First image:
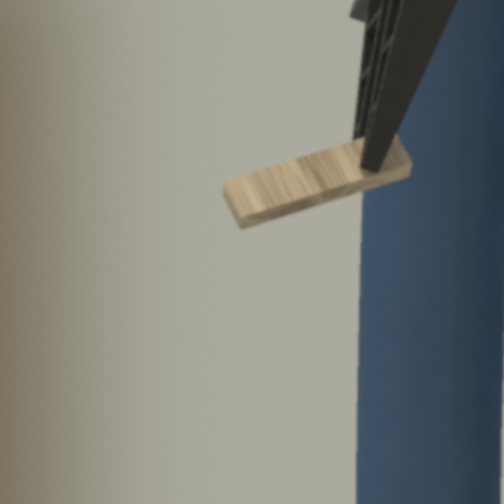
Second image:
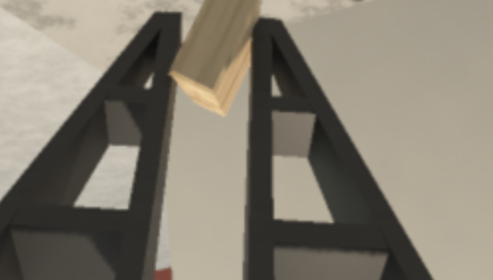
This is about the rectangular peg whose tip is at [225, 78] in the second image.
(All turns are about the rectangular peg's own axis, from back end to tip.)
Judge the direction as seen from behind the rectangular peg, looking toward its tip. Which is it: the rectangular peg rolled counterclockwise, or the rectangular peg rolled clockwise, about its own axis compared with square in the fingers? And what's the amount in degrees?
clockwise, 22°
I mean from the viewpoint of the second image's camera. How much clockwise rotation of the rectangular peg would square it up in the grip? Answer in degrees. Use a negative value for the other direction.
-22
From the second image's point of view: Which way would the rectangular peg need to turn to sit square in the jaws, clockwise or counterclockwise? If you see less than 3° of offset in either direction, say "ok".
counterclockwise
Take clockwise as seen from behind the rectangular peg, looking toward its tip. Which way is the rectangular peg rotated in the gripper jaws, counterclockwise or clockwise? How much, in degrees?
clockwise, 22°
